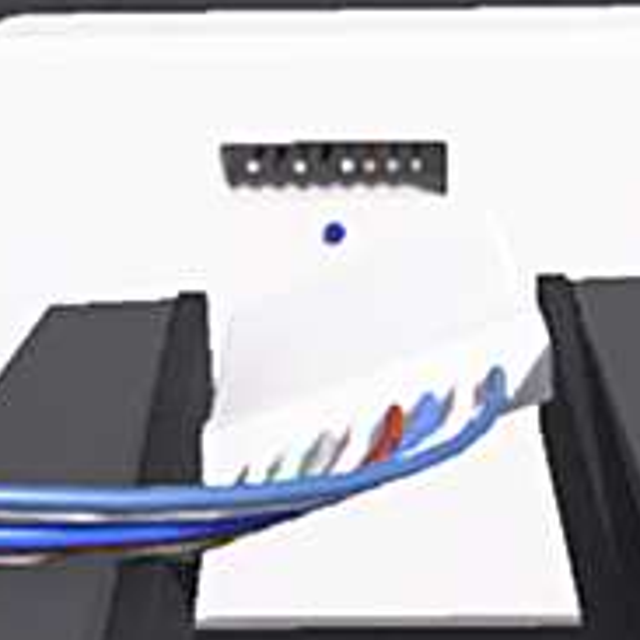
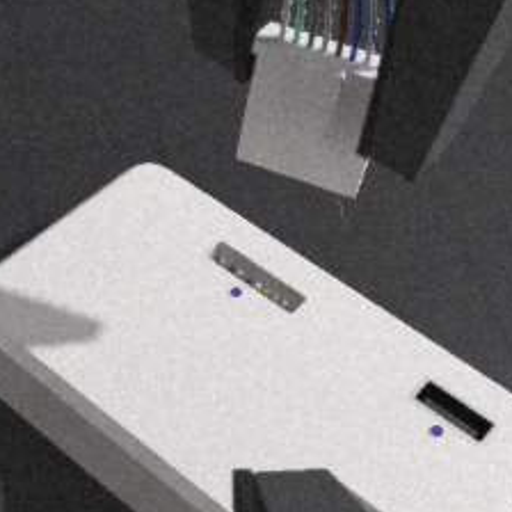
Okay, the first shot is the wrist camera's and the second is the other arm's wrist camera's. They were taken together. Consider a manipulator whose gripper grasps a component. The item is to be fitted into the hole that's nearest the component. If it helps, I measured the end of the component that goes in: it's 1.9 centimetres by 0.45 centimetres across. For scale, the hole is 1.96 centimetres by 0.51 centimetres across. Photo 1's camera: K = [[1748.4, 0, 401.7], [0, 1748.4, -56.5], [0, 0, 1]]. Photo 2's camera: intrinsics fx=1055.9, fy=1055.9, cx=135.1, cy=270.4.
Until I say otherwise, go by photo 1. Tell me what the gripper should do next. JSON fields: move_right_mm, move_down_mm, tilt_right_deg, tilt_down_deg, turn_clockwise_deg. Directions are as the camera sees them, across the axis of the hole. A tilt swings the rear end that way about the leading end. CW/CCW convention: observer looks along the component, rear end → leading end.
{"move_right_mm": -4.2, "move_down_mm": -1.7, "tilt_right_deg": -3, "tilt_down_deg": -1, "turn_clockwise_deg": 20}
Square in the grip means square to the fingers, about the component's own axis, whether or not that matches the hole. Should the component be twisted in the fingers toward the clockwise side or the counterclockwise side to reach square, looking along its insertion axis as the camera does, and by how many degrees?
the clockwise side, 18.5 degrees
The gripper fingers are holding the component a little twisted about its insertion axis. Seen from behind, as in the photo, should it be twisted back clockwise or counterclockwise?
Clockwise
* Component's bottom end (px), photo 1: (372, 290)
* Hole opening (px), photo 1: (333, 170)
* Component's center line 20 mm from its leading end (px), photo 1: (377, 398)
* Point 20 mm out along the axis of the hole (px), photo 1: (318, 229)
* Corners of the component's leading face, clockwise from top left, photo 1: (229, 310), (491, 210), (514, 270), (253, 369)
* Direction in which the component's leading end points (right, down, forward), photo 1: [-0.03, -0.11, 0.99]
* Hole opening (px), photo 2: (255, 276)
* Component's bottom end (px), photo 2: (297, 169)
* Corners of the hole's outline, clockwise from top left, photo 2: (203, 254), (221, 239), (308, 298), (291, 314)
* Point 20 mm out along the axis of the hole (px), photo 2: (272, 195)
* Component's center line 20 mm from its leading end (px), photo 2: (326, 69)
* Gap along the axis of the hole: 29.8 mm
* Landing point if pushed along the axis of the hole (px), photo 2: (268, 294)
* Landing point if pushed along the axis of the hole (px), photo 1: (383, 190)
